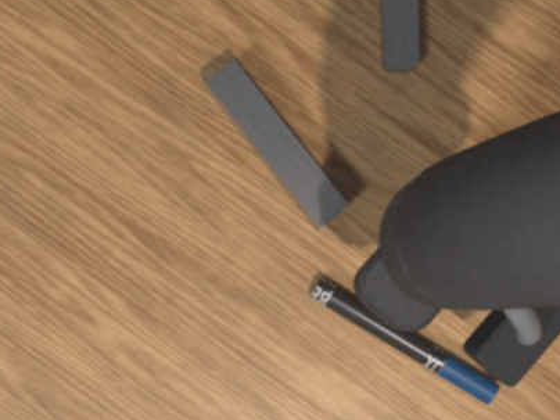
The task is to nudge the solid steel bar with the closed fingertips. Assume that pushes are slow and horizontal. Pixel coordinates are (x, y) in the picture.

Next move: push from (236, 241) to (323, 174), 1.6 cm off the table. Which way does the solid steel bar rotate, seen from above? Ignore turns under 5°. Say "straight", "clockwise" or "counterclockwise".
counterclockwise
